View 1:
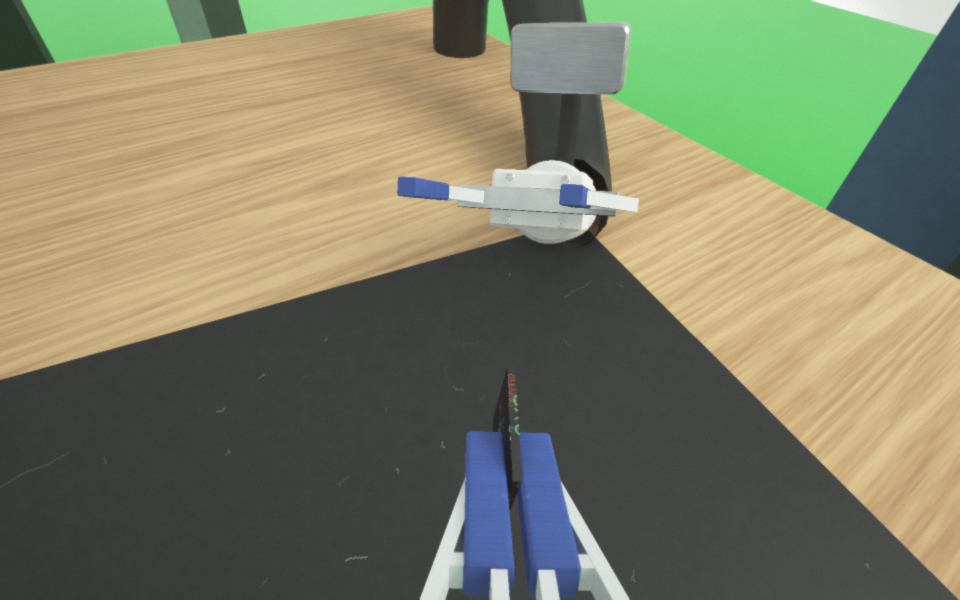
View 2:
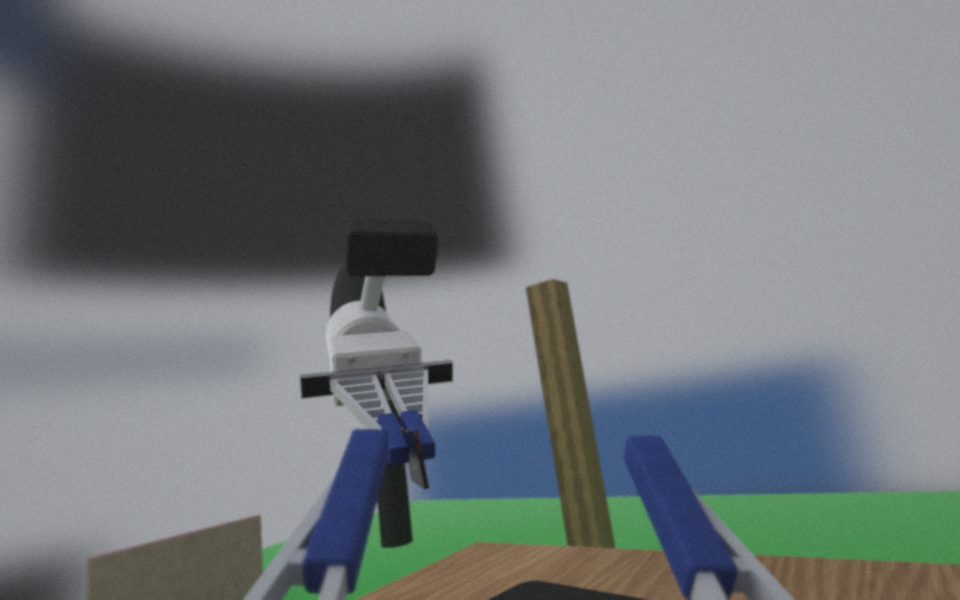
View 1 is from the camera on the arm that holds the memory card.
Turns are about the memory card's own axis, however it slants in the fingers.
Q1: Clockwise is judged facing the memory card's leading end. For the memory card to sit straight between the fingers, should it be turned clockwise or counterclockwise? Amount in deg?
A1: 5.8 degrees clockwise
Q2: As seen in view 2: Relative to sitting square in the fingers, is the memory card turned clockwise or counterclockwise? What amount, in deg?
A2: 5.8 degrees counterclockwise
